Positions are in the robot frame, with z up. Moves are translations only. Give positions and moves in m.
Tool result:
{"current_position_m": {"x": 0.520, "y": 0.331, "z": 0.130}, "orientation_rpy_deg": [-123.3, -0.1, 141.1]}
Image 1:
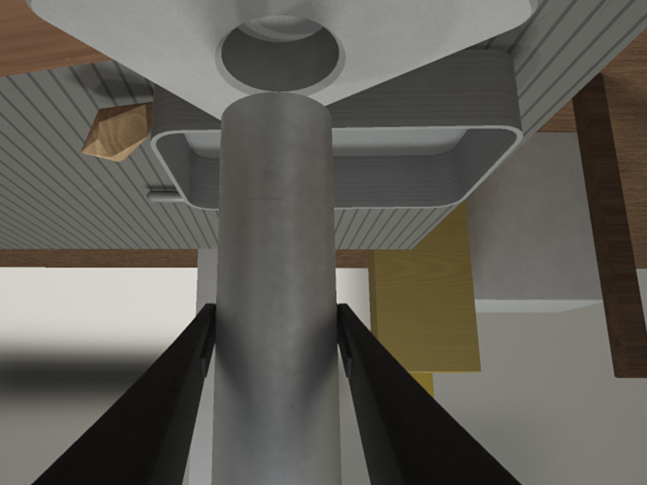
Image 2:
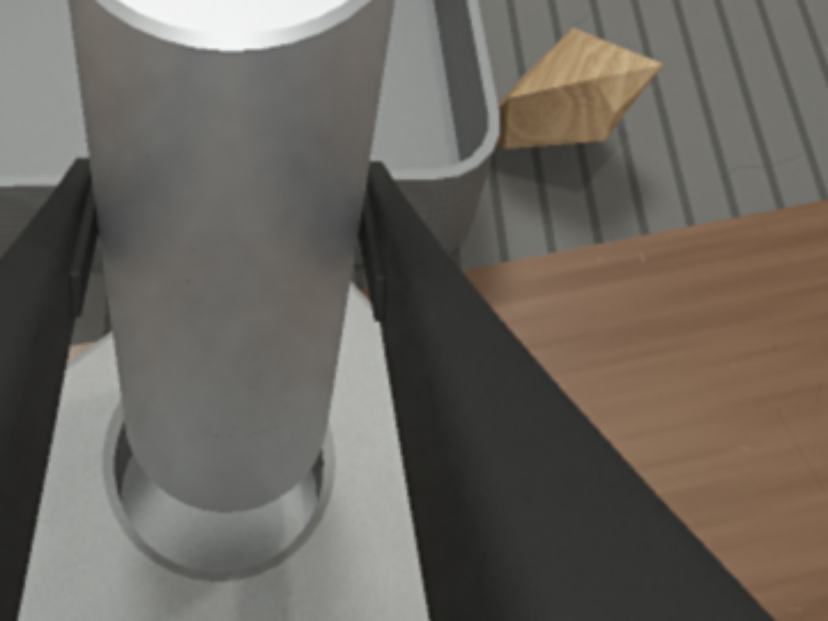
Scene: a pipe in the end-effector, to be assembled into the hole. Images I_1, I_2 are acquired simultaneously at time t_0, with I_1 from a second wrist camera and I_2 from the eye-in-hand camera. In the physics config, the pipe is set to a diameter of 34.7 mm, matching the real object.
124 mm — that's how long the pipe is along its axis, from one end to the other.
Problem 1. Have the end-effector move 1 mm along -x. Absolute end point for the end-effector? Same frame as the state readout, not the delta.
{"x": 0.519, "y": 0.331, "z": 0.130}
